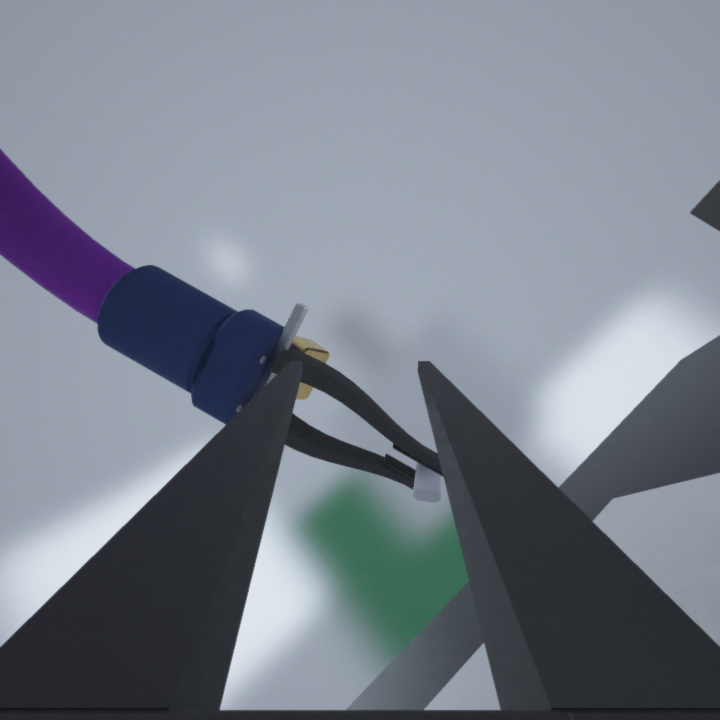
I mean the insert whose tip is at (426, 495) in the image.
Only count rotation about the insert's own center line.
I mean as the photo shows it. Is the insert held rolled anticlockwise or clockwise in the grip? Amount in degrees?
24.4 deg anticlockwise
